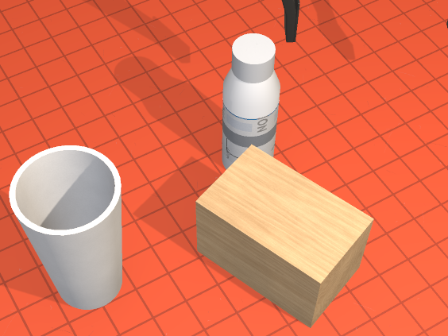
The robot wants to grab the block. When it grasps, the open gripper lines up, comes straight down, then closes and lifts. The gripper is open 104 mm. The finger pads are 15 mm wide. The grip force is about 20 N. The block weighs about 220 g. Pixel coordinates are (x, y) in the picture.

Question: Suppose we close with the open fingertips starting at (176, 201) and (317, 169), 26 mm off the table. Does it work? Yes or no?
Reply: No
